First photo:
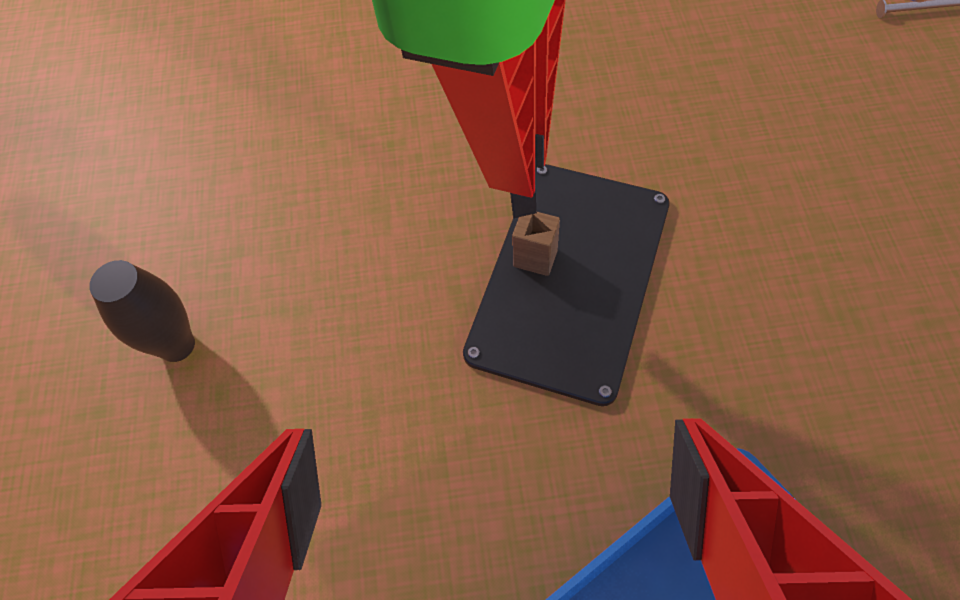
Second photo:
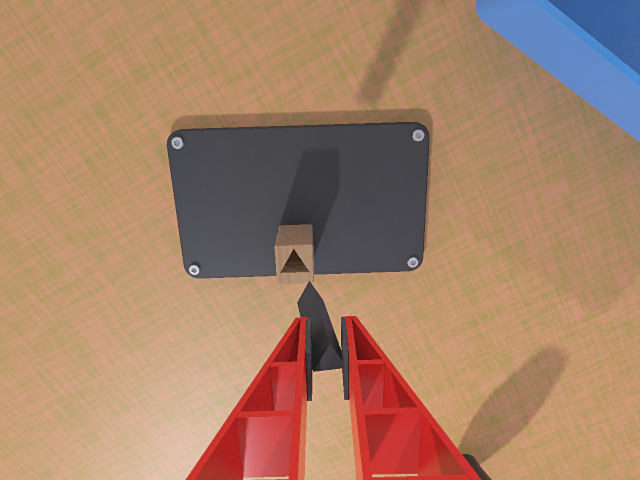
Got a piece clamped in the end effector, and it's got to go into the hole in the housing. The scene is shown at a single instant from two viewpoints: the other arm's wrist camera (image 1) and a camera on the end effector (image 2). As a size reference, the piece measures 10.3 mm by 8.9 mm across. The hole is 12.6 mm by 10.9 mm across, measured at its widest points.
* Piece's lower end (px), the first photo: [523, 209]
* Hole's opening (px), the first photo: [536, 226]
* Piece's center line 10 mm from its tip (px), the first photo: [522, 198]
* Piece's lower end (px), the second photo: [309, 294]
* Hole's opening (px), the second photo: [294, 264]
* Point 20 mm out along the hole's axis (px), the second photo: [292, 284]
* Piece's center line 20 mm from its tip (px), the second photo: [317, 320]
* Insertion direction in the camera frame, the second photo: [-0.02, -0.33, 0.94]
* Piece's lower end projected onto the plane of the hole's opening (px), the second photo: [310, 272]
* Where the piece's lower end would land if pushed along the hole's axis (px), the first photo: [523, 235]
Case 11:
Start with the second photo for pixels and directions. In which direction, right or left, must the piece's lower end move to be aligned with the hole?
Left
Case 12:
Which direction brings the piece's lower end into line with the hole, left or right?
Left
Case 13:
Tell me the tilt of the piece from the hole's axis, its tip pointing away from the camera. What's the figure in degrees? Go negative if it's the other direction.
1
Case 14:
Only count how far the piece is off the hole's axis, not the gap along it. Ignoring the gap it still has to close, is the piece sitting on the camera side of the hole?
No
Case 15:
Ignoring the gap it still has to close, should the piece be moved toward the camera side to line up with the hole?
Yes
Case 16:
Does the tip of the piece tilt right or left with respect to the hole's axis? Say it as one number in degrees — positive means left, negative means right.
8
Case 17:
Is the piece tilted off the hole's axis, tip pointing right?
No
